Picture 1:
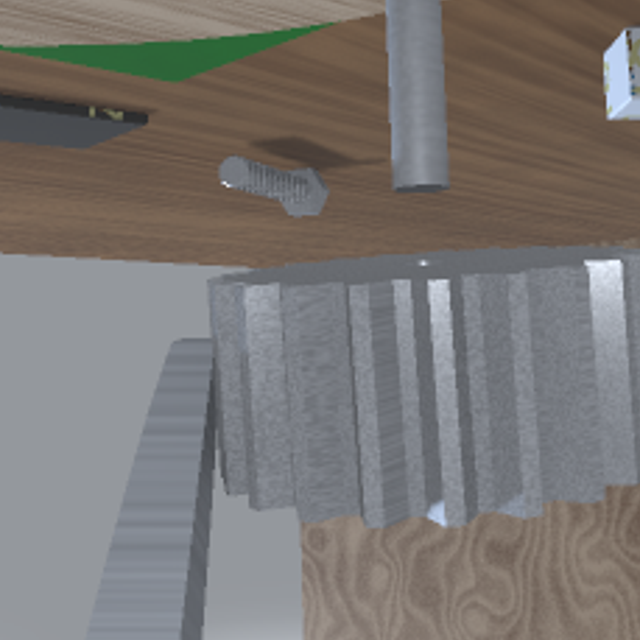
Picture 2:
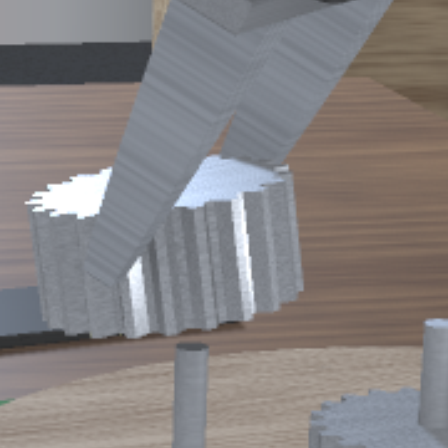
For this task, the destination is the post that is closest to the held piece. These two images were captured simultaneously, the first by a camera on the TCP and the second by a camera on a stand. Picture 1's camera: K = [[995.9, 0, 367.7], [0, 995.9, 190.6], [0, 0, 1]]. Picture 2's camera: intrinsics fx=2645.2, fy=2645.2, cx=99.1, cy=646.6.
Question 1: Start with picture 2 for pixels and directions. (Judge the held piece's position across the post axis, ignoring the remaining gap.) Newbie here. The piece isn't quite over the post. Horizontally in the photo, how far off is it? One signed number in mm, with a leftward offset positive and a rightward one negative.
+3.9 mm

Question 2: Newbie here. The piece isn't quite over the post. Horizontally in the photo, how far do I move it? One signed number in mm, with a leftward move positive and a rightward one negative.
-3.9 mm

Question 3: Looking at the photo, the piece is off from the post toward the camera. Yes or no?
No

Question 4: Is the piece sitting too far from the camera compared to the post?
Yes

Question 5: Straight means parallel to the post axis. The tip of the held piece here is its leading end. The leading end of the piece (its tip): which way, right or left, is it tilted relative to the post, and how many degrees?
Right, 8°

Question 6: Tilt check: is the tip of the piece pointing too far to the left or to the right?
right
